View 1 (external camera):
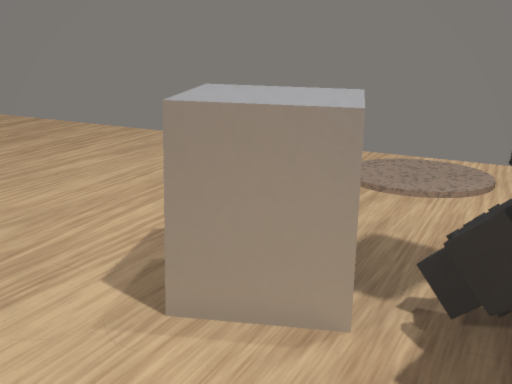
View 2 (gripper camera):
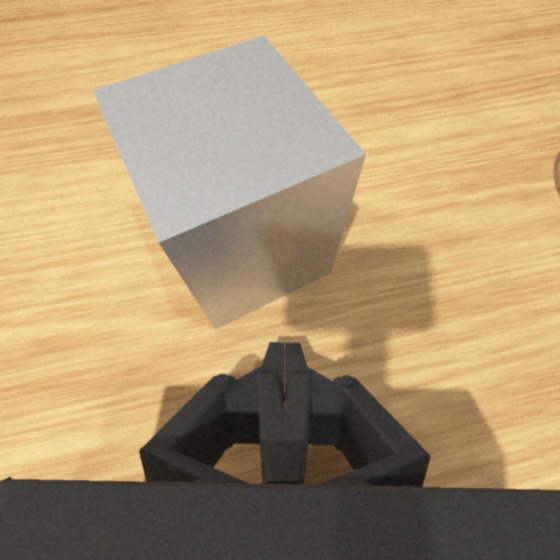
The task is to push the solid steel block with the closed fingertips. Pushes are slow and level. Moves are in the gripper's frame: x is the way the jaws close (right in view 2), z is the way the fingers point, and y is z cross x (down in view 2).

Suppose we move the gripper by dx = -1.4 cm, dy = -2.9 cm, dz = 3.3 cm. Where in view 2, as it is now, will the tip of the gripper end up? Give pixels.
[254, 268]

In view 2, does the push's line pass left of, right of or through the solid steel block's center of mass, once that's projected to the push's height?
Through it

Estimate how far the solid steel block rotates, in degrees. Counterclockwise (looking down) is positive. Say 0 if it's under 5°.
0

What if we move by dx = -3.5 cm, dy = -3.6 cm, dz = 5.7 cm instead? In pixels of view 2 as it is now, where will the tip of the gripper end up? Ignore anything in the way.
[219, 238]

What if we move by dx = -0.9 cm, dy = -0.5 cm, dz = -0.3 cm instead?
[261, 360]

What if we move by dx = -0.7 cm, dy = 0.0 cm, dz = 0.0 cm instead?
[266, 365]
